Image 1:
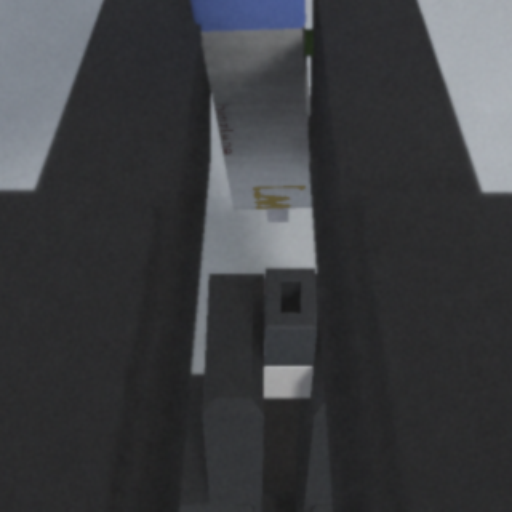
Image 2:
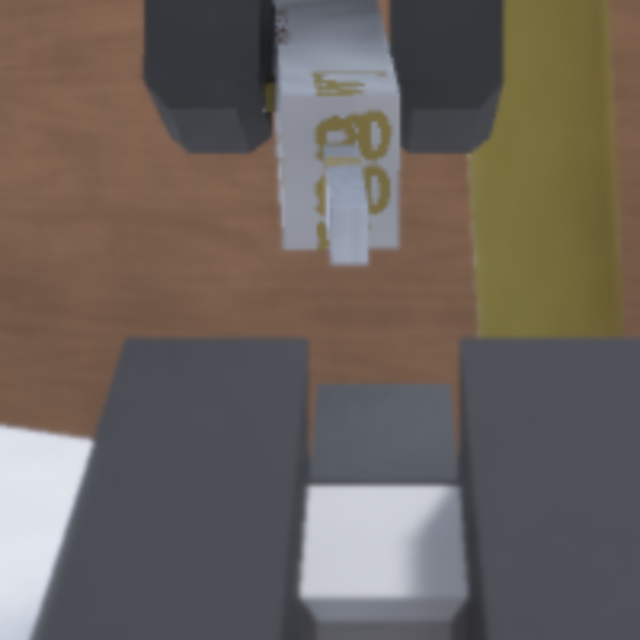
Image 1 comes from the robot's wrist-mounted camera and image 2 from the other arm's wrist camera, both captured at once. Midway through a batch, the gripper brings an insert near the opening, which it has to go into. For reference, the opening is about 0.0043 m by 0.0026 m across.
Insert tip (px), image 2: [349, 236]

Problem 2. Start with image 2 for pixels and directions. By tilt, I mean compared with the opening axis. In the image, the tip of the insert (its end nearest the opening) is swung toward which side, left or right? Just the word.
right

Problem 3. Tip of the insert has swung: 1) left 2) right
2
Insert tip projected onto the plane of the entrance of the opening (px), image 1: [274, 317]
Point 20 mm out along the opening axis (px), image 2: [384, 322]
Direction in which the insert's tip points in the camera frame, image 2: [0.07, 0.39, -0.92]
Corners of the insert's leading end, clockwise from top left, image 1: [268, 189], [288, 188], [288, 223], [267, 223]

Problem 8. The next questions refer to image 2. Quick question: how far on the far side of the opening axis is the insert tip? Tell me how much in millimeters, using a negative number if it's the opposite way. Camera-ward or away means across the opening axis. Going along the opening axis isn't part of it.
-3

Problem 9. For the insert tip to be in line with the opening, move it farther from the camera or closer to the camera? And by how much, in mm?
Farther, 3 mm
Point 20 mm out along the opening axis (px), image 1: [295, 220]
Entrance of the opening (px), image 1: [290, 296]
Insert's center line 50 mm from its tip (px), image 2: [317, 8]
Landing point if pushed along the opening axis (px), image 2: [341, 408]
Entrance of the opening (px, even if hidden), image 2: [384, 458]
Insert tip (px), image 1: [278, 206]

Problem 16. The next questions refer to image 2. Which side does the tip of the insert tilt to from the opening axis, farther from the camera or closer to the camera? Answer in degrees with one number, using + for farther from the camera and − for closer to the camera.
4
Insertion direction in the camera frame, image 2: [0.00, 0.32, -0.95]
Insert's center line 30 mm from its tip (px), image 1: [261, 59]

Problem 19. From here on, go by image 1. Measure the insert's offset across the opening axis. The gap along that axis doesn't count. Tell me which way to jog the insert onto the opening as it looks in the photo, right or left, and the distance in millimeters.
Right, 2 millimeters

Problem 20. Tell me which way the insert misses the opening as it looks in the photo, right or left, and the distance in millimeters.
Left, 2 millimeters
